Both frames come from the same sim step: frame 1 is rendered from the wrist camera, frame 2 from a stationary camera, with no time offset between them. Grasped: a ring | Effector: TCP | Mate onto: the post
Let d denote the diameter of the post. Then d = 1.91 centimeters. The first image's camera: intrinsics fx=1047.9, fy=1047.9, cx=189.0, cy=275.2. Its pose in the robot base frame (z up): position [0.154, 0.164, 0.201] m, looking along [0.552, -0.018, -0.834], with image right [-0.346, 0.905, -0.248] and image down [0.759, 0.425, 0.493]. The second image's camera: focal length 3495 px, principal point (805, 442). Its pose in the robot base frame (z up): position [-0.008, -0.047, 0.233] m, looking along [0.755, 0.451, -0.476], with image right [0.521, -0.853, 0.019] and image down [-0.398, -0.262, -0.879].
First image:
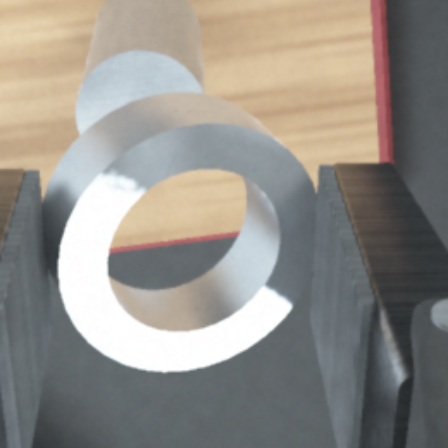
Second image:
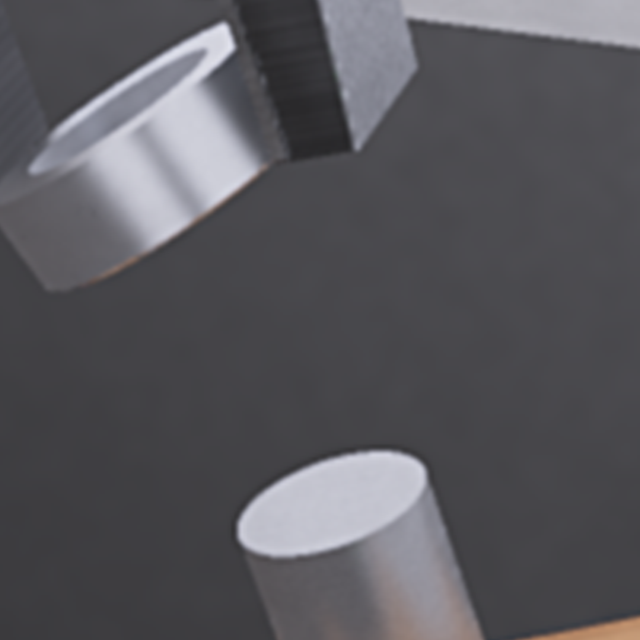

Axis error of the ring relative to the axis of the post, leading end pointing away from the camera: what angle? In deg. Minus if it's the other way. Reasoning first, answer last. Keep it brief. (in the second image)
If it were straight, the ring would be seen about 70° from end-on
It's seen about 80° from end-on
Its tail end leans 80 - 70 = 10° further from the camera, so its leading end points nearer to the camera
Final answer: -10
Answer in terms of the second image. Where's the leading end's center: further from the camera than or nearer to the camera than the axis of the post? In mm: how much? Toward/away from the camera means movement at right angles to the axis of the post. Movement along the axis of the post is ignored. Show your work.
The second image: leading end at (181, 197), post at (331, 502)
The first image: leading end at (167, 215), post at (141, 115)
Let g be the gap along the axis, d the offset away from the second image's camera, and s the offset to the right in the second image
s ≈ -3.5 mm
In the second image it looks 31.6 mm out along the axis: 0.9 g + 0.43 d = 31.6
In the first image it looks 11.3 mm out along the axis: 0.34 g + 0.8 d + 0.5 s = 11.3
Solving: g = 34.3 mm, d = 1.7 mm
Final answer: further, 1.7 mm
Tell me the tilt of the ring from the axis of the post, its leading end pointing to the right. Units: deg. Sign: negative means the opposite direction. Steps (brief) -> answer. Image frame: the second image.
Leading end at (181, 197)
10 mm back along its center line: (118, 110)
If it were straight, that would be at (146, 101)
The difference has a component of 29.2 px to the left
At about 10.93 px/mm, that's 29.2 / 10.93 = 2.7 mm
Its tail end leans asin(2.7 / 10) = 16° that way, so its leading end points to the right
Final answer: 16
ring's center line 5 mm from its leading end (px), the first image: (180, 234)
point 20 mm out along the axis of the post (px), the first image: (137, 168)
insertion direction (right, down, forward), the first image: [-0.01, -0.48, 0.88]
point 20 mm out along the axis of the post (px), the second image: (267, 324)
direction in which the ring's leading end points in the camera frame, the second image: [0.53, 0.79, 0.32]
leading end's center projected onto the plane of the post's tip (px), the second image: (295, 507)
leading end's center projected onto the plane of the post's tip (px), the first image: (168, 115)
